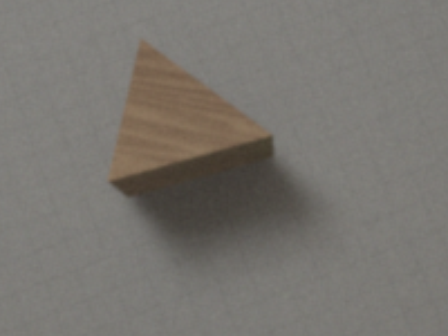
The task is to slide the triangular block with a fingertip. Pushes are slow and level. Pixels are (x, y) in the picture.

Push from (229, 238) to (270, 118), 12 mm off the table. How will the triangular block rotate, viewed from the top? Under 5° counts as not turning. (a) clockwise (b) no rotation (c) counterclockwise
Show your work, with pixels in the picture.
In the picture, it goes mostly up.
The center of mass is at (180, 129). Projected to the push's height, it's at (183, 134).
The push's line passes right of the center of mass.
Pushing up, right of the center of mass, turns it counterclockwise.
Answer: c
